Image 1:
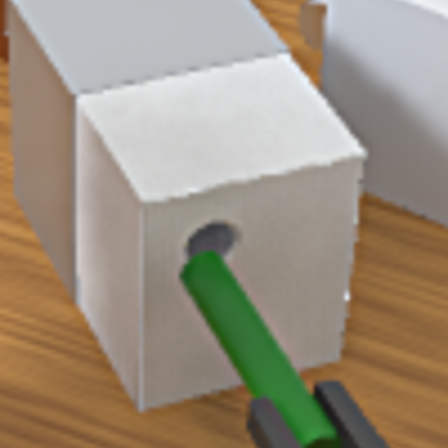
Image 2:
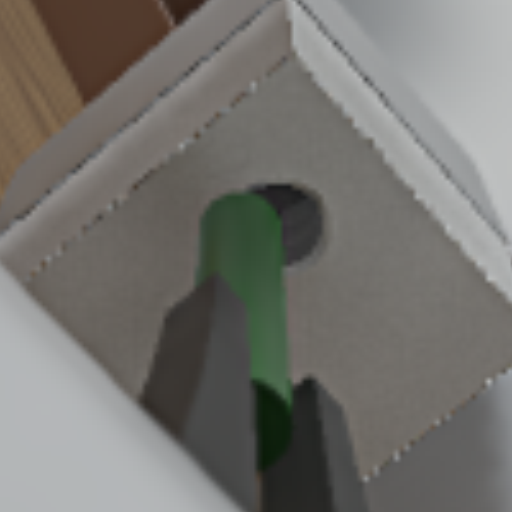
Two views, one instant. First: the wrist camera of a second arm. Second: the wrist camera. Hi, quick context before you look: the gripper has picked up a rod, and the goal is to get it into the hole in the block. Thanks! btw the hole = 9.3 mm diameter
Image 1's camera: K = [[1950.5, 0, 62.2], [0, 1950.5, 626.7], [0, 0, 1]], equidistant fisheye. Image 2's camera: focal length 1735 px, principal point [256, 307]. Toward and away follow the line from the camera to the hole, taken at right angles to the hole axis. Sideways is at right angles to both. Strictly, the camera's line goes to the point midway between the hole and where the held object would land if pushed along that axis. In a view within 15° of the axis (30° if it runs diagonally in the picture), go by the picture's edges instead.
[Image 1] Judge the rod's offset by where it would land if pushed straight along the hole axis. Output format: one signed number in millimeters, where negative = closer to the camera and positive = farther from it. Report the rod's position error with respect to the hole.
1.0

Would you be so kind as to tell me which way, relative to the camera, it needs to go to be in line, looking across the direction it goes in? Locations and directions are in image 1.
Toward the camera

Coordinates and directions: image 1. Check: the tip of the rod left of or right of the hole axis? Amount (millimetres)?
3.9 mm left

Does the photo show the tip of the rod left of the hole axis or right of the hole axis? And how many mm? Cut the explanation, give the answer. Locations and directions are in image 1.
3.9 mm left

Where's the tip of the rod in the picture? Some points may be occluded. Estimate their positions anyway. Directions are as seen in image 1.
[202, 270]

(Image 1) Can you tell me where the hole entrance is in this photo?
[212, 246]

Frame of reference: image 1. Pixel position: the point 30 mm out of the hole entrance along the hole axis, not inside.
[283, 354]

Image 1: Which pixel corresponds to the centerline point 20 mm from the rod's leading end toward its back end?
[248, 342]

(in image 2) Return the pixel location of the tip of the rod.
[240, 231]

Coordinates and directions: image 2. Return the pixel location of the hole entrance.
[278, 228]

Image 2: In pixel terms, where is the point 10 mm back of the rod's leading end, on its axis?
[240, 263]

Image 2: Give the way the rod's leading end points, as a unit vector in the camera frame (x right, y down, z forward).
[0.00, -0.36, 0.93]

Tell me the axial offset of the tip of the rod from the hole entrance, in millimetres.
2.7

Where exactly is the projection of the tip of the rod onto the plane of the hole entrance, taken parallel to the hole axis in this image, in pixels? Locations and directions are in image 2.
[240, 223]

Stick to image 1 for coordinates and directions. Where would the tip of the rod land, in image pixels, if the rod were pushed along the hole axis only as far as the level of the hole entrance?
[196, 261]
